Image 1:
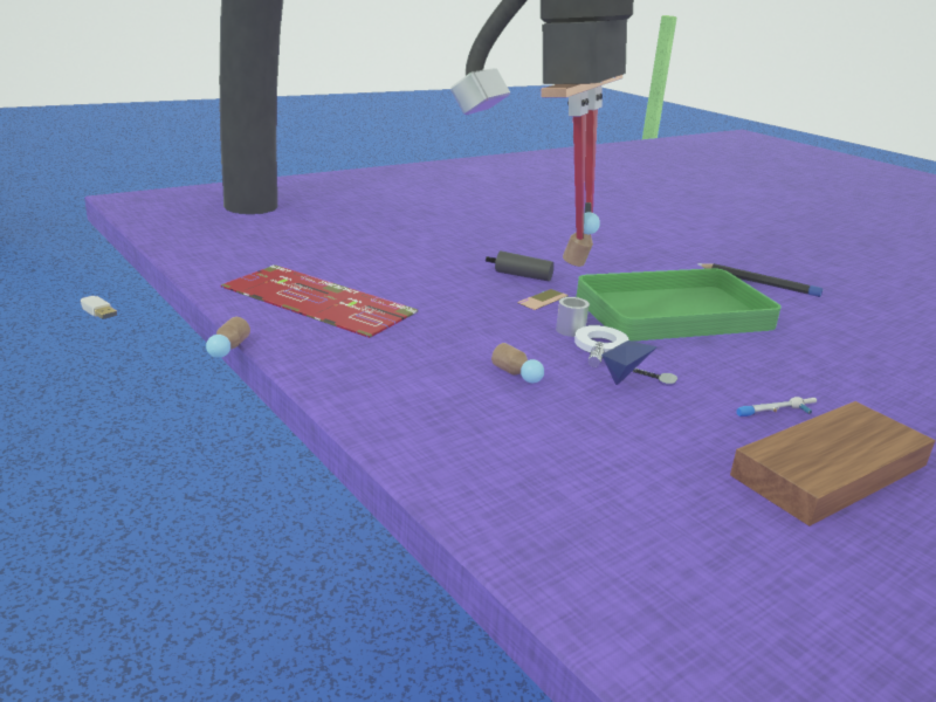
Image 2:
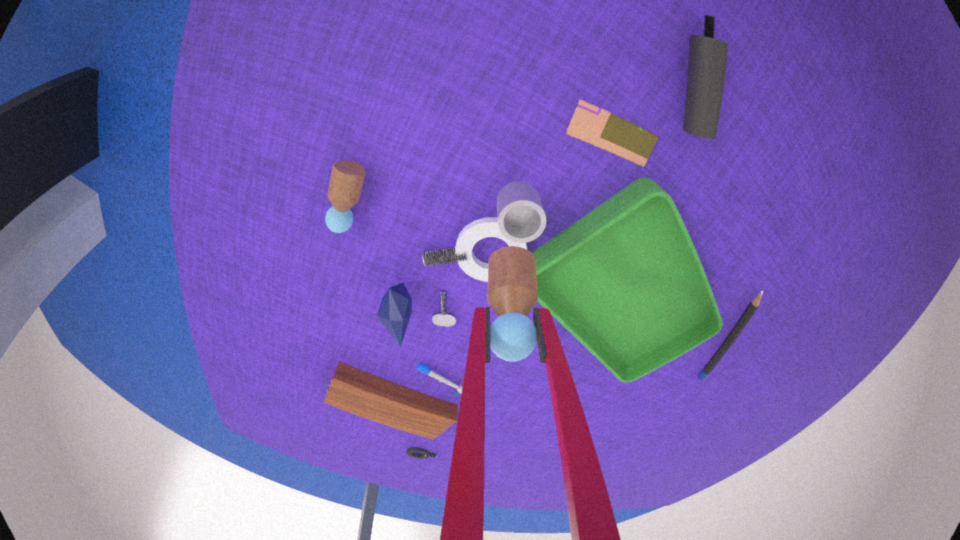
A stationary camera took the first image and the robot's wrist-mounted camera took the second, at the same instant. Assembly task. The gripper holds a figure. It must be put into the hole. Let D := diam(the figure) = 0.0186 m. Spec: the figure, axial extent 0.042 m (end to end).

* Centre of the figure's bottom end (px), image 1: (573, 260)
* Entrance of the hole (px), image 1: (574, 302)
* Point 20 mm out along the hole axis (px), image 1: (577, 279)
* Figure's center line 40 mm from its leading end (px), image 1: (592, 215)
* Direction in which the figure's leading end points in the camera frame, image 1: [-0.29, 0.79, 0.54]
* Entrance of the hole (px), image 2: (522, 222)
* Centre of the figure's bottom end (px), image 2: (512, 260)
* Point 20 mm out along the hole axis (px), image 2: (526, 243)
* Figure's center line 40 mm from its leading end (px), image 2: (512, 354)
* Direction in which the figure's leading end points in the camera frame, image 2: [0.04, -0.80, 0.60]
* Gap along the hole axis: 38.0 mm
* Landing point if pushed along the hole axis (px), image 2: (507, 216)
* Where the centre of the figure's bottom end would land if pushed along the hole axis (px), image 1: (567, 304)

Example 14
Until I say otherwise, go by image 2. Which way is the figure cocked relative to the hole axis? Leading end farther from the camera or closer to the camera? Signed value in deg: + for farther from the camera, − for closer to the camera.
-15

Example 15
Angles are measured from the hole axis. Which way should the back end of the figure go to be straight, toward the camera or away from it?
Toward the camera, by 15°.

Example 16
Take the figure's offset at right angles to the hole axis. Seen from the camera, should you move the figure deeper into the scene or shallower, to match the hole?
Deeper

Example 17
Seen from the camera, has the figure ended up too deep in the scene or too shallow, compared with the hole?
Too shallow

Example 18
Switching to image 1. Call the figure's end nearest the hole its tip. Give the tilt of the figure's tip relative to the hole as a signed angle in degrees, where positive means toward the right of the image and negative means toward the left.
-14°

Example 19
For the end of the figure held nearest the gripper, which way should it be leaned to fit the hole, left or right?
left
